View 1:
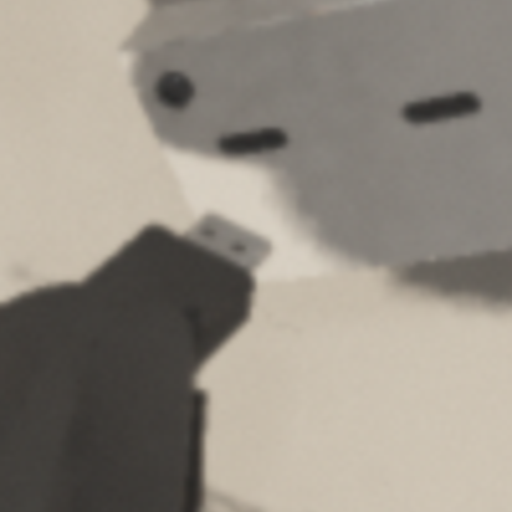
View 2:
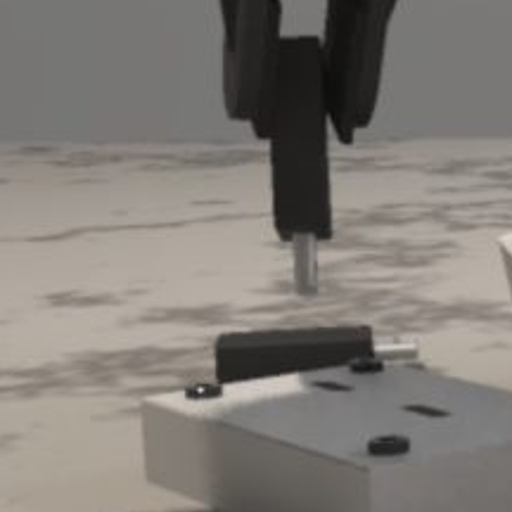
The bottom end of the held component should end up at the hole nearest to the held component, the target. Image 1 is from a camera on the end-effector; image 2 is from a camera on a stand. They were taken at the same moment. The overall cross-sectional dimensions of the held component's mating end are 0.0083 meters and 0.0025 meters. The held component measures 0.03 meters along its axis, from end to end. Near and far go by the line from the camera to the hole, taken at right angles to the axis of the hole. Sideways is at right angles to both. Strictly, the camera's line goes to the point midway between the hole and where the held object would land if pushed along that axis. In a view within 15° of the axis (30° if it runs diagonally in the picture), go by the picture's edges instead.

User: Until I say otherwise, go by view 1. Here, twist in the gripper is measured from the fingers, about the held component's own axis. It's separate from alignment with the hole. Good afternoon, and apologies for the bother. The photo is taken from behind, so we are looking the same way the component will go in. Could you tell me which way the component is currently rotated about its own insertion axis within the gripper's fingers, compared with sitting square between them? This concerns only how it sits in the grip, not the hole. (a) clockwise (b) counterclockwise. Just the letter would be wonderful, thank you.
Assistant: a
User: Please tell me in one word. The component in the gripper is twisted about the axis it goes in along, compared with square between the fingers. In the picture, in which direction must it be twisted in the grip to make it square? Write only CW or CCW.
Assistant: CCW
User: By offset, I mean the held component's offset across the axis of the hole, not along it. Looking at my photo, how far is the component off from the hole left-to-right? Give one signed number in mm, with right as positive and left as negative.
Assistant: +3 mm
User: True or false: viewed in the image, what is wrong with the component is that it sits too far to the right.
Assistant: True
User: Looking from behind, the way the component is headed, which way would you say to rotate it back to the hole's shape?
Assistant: Counterclockwise.
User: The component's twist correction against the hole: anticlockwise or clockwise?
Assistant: The twist correction is anticlockwise.
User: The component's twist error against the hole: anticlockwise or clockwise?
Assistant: The twist error is clockwise.
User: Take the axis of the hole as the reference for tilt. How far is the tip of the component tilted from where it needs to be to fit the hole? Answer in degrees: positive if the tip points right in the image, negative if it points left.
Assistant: +13°
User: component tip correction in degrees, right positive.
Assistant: -13
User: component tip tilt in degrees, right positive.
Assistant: 13
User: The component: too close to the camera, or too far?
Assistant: Too far
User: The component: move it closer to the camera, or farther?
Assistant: Closer
